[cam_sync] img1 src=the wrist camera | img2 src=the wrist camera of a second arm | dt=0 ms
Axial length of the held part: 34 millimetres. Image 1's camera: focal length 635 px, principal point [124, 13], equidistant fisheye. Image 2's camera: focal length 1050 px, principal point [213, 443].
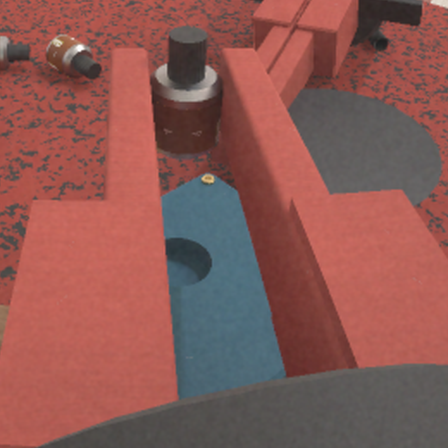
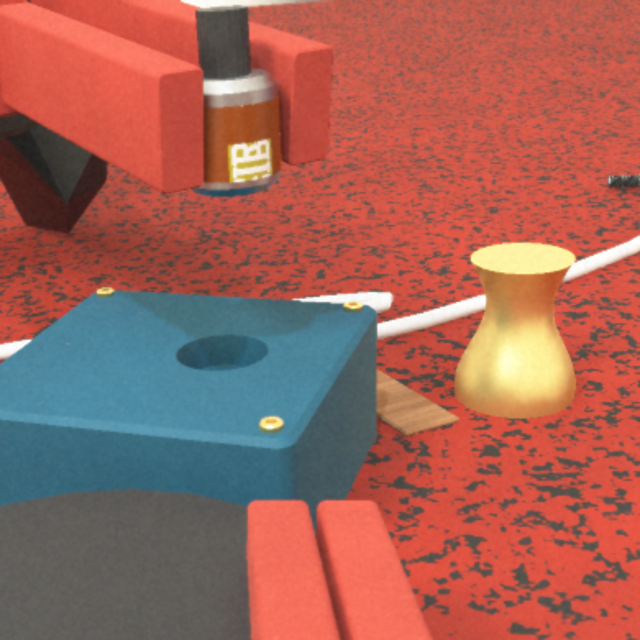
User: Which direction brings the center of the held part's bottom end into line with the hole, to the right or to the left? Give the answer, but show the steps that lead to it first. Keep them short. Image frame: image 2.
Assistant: Leading end at [232, 186], hole at [222, 352]
Gap along the axis ≈ 39.1 mm
Pushed straight in, it lands at [243, 363]
Its miss has a component of 20.8 px to the right
Scale that way ≈ 4.46 px/mm
Offset = 20.8 / 4.46 = 4.7 mm
Final answer: Left
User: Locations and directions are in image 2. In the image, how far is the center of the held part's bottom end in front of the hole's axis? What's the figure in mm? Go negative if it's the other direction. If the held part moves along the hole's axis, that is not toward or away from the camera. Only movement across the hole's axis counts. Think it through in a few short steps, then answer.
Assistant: Image 2: leading end at [232, 186], hole at [222, 352]
Image 1: leading end at [182, 142], hole at [177, 261]
Let g be the gap along the axis, d the offset away from image 2's camera, and s the offset to the right in image 2
s ≈ 4.7 mm
In image 2 it looks 33.3 mm out along the axis: 0.93 g + 0.38 d = 33.3
In image 1 it looks 33.4 mm out along the axis: 0.69 g - 0.66 d + 0.3 s = 33.4
Solving: g = 39.0 mm, d = -7.7 mm
Final answer: +7.7
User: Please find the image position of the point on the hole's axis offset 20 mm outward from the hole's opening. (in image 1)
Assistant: [181, 213]
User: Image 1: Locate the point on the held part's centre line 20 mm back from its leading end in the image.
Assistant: [185, 81]
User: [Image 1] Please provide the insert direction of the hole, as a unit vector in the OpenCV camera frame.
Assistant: [0.00, 0.91, 0.41]
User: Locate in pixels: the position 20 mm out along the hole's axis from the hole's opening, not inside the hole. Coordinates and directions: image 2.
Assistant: [215, 267]
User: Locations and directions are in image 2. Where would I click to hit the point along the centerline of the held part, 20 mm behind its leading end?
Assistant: [226, 84]
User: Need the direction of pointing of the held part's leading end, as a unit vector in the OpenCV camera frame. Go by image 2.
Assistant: [0.07, 0.89, 0.46]
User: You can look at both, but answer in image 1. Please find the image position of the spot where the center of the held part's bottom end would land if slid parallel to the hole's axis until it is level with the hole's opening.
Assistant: [175, 241]
